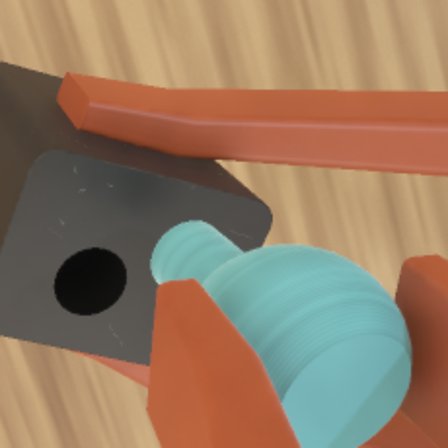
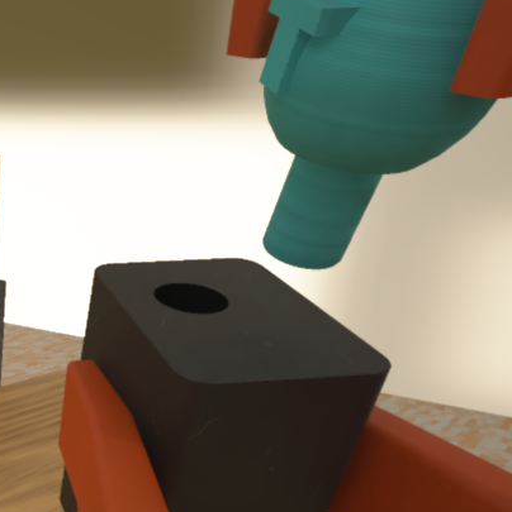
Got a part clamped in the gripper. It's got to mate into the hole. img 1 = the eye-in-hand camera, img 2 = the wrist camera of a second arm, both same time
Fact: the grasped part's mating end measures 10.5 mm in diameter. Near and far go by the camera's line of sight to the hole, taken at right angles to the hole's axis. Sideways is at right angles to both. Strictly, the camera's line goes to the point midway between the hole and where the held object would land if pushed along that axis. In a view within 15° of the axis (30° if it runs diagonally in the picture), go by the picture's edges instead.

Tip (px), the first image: (184, 254)
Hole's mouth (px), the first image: (90, 282)
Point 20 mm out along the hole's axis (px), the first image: (133, 346)
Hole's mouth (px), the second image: (190, 297)
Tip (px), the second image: (300, 250)
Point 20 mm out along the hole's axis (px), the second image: (220, 170)
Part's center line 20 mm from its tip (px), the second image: (361, 110)
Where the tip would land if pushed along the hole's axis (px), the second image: (280, 313)
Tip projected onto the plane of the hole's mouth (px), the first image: (159, 226)
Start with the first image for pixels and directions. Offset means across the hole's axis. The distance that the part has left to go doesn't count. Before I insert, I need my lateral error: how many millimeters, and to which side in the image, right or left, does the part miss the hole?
12.7 mm, right
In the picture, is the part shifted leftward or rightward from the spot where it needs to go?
It's shifted rightward.
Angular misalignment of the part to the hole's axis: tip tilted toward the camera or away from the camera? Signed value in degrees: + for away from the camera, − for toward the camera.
-8
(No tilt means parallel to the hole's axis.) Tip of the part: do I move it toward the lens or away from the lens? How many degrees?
Away from the lens, 8°
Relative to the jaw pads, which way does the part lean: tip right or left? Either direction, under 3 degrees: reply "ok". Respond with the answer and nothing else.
Left
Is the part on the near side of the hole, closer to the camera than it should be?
Yes
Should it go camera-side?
No.
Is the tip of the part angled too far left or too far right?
Too far left
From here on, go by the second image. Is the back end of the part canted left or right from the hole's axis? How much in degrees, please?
Right, 5 degrees
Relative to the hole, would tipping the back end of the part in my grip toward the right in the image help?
No
